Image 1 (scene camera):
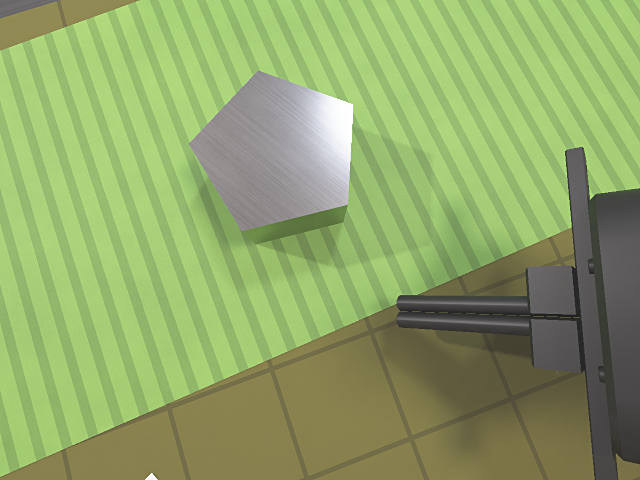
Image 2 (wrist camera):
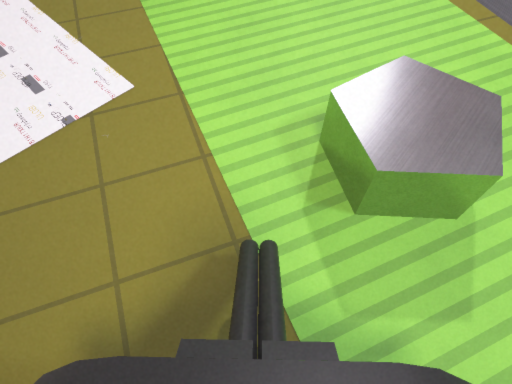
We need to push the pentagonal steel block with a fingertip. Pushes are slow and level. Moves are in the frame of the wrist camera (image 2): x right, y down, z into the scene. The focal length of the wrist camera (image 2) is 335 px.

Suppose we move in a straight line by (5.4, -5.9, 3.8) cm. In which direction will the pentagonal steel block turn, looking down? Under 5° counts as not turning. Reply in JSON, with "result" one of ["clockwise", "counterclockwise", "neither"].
{"result": "clockwise"}

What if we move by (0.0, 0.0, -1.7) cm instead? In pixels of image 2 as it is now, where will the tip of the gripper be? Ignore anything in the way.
(259, 261)

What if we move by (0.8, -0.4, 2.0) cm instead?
(275, 237)
